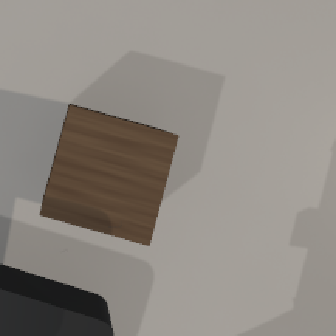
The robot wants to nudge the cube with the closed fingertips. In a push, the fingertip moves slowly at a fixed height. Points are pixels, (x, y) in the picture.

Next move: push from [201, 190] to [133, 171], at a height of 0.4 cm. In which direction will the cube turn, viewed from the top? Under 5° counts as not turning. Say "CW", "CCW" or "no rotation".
no rotation
